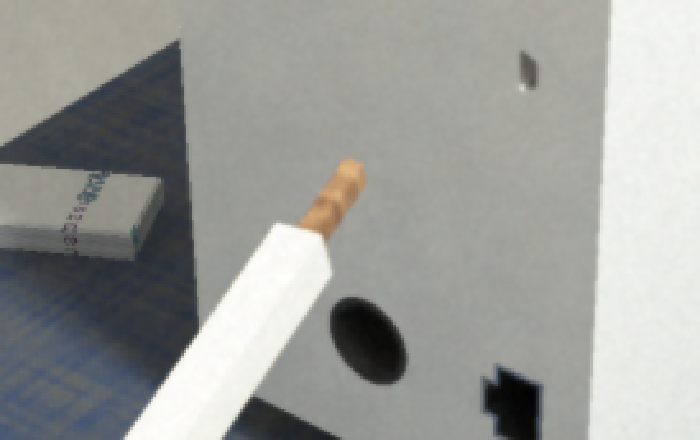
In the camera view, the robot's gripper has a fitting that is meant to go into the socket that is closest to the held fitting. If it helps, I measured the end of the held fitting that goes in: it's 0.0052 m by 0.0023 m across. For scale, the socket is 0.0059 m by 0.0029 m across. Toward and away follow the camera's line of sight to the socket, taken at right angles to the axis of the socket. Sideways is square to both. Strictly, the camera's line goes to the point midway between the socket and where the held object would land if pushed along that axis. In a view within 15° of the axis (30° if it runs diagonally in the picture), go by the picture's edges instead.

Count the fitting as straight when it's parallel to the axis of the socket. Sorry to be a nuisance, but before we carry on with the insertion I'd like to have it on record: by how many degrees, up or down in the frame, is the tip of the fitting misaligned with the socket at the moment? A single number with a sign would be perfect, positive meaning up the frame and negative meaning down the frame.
+18°
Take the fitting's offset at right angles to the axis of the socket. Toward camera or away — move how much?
4.8 mm toward the camera.
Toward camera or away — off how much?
4.8 mm away from the camera.
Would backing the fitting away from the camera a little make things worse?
Yes
